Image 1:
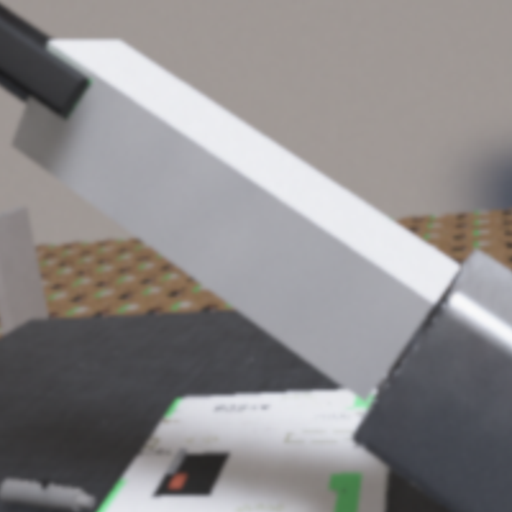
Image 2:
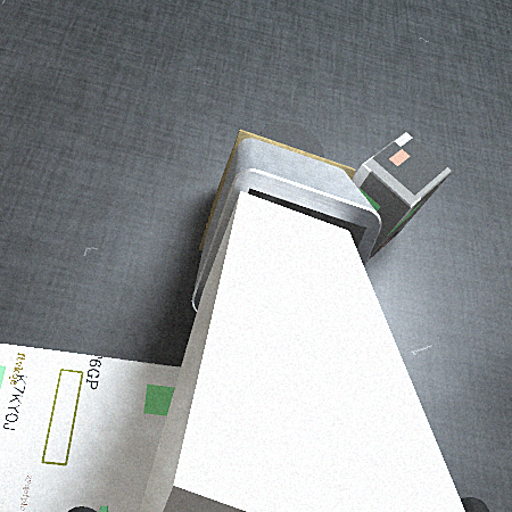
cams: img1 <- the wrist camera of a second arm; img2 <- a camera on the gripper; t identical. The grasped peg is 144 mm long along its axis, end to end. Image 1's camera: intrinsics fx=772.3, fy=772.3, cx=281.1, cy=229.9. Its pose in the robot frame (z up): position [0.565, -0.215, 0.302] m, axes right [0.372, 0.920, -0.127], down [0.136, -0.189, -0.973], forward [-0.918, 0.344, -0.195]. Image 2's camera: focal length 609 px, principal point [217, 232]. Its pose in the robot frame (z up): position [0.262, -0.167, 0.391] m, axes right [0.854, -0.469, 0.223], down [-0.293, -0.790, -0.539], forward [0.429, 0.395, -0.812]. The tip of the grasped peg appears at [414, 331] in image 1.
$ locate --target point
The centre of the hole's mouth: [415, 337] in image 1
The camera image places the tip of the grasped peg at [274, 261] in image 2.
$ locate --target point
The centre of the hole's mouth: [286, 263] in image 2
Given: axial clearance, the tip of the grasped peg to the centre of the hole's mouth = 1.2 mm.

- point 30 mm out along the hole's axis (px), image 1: [334, 281]
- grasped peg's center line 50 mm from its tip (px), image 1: [284, 241]
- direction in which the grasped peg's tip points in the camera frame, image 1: [0.80, 0.55, -0.21]
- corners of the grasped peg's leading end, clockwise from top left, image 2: [240, 191], [348, 230], [305, 328], [202, 291]
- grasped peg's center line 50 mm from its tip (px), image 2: [274, 324]
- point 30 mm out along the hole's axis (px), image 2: [292, 297]
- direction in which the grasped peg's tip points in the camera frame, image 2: [0.09, -0.29, 0.95]
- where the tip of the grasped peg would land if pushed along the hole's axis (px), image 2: [273, 260]
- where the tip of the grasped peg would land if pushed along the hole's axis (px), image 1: [417, 334]
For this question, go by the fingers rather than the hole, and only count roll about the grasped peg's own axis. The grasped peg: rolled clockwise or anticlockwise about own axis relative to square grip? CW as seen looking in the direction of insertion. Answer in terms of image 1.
clockwise
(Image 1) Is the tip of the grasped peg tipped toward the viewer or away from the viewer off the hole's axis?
toward
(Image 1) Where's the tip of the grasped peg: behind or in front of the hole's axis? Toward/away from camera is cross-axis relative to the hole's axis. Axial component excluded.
behind
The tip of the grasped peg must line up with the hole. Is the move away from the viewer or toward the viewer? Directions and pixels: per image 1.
toward
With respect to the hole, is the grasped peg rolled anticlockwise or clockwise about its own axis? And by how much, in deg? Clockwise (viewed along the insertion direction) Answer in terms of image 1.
clockwise, 1°
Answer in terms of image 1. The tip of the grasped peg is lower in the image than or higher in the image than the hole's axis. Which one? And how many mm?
higher, 1 mm
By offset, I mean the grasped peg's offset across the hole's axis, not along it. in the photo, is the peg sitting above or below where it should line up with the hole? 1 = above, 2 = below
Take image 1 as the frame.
1
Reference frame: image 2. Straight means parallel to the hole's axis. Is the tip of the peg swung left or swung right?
It's swung right.
